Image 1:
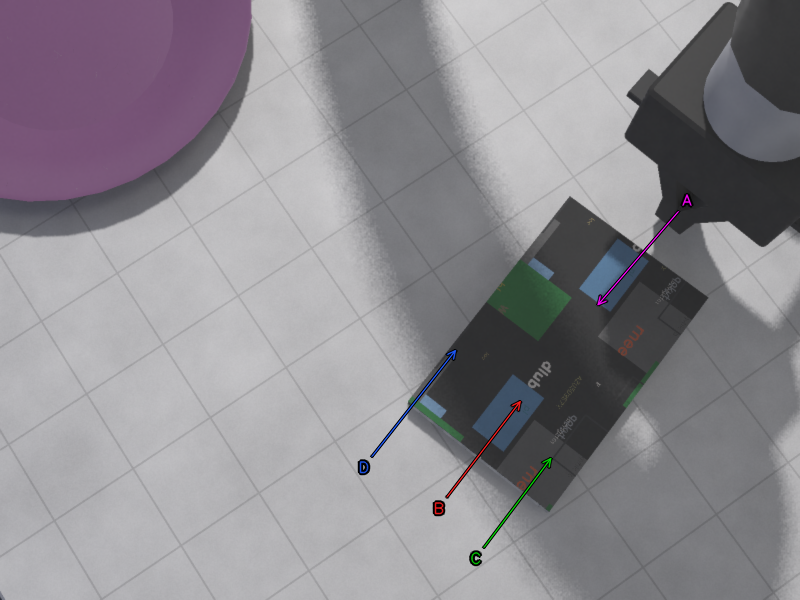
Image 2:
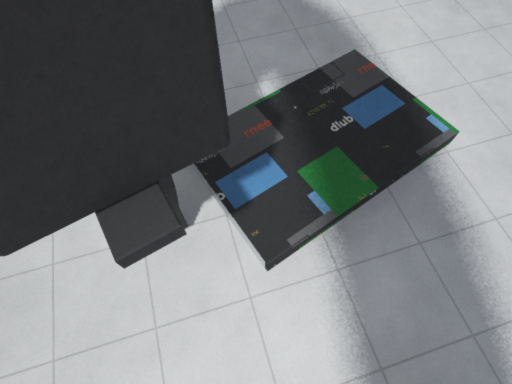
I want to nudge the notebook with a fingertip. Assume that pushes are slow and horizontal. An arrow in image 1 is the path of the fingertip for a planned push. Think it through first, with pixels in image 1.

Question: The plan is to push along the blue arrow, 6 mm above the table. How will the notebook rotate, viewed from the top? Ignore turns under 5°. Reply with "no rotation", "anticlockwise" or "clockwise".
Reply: Center of mass: [558, 350]
Path: [371, 456] to [455, 350]
Looking along the push, its line passes 43 mm left of the center of mass.
Pushing on the left turns it clockwise.
Answer: clockwise
